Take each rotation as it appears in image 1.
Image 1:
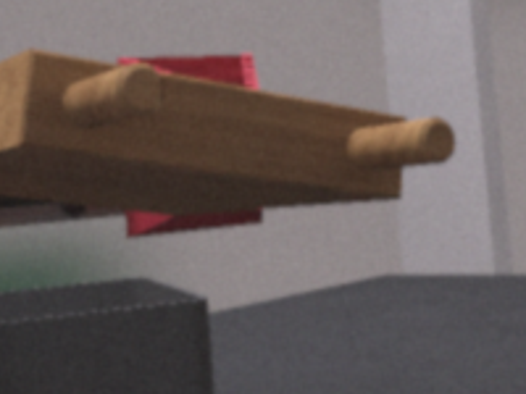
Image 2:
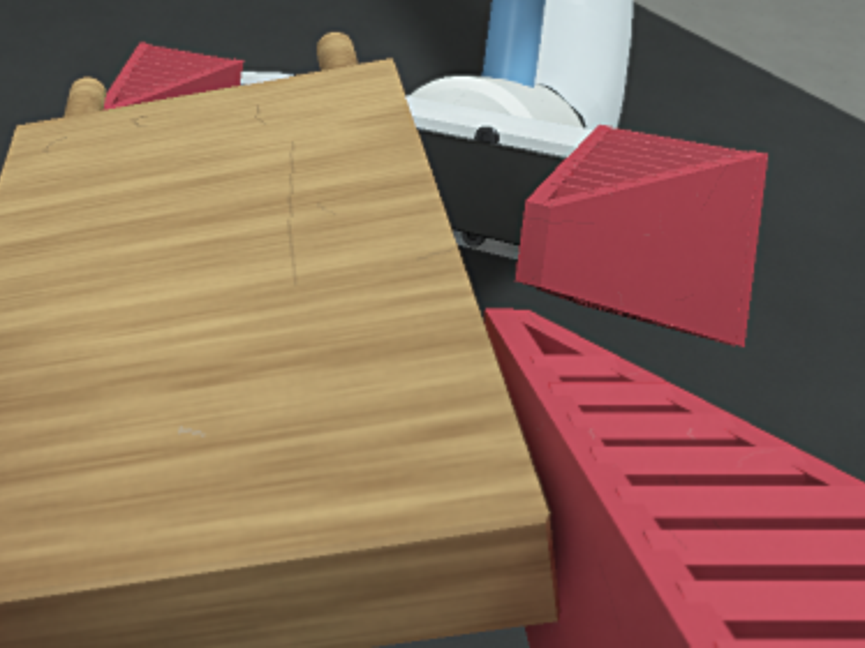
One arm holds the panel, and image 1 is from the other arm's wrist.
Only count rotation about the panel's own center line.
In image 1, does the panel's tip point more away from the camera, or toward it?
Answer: Toward
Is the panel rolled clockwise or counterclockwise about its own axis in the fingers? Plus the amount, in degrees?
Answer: 11.5 degrees clockwise
